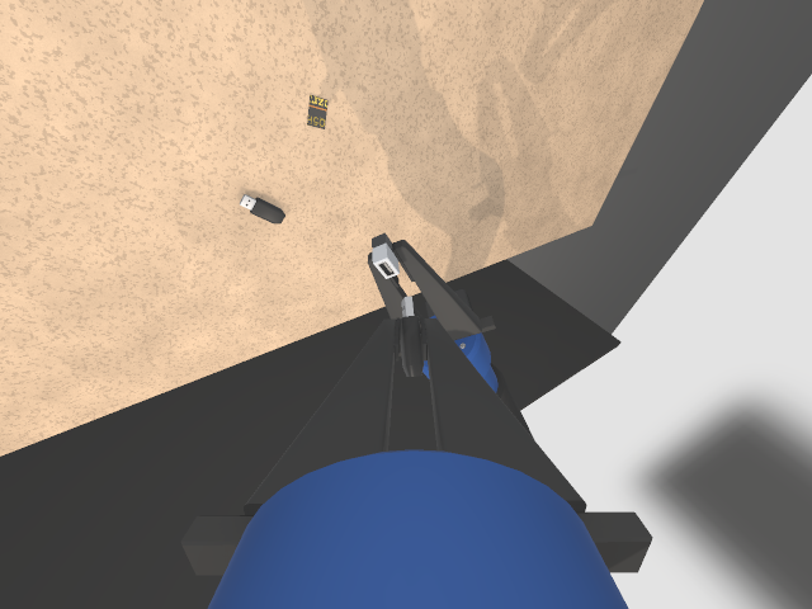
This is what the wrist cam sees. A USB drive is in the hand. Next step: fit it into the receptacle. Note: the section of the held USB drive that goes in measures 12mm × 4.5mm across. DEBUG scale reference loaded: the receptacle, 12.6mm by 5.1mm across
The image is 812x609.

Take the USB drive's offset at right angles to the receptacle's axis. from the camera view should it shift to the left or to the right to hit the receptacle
to the left
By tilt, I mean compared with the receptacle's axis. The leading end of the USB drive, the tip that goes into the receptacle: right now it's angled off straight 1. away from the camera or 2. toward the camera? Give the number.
2
